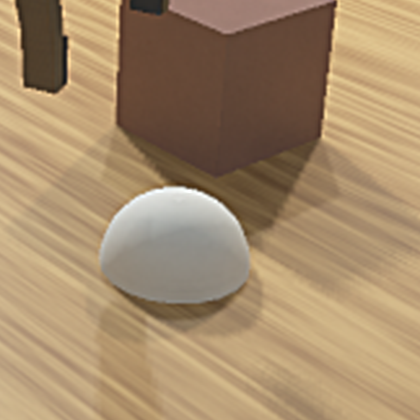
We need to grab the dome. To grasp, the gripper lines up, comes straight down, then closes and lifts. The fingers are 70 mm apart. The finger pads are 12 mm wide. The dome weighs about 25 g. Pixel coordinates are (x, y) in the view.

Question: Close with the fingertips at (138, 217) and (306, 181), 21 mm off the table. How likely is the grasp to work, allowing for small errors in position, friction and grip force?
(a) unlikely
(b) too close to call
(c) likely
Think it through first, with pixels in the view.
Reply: Way in: a finger hits the dome at (142, 219).
Answer: a
